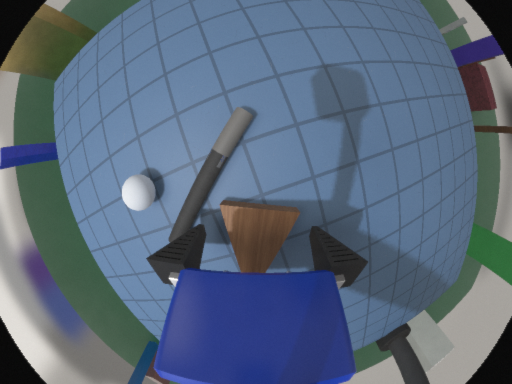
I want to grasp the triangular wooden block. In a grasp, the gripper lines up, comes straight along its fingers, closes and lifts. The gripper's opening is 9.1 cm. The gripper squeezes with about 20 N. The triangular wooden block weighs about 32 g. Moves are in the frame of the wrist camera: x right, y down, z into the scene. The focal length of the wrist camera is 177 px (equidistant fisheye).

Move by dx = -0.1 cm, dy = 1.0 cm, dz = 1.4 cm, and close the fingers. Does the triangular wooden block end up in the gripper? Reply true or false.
true
